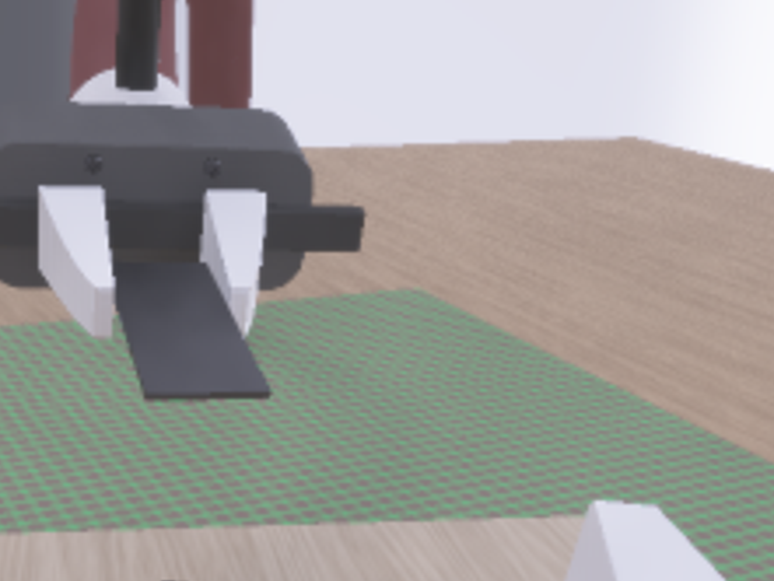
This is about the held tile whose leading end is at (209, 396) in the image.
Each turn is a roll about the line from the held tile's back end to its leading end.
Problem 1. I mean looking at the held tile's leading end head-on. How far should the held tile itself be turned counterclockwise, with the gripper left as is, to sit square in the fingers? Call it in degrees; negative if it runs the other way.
+0.8
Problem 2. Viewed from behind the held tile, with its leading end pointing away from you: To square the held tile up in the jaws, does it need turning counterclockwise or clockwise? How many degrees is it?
Clockwise, 0.8°
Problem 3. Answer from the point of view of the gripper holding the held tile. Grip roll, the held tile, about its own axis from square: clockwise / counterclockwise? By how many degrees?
Counterclockwise, 0.8°
